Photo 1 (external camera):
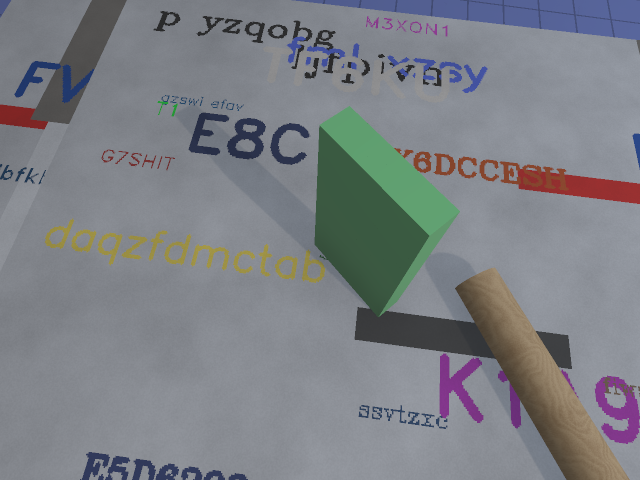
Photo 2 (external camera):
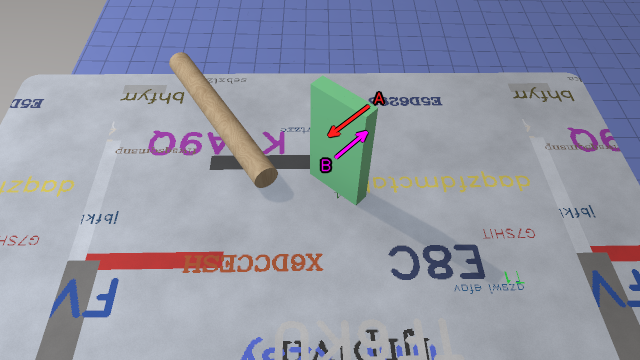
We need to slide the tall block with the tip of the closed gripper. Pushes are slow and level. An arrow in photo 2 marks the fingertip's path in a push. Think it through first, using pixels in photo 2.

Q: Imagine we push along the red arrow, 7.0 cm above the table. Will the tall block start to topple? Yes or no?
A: Center of mass: [340, 144]
Path: [368, 106] to [329, 135]
The push is 7.0 cm up, and the edge of the base is 0.7 cm past the center of mass.
Tipping takes table friction over about 0.1, and most tables have more.
Answer: Yes
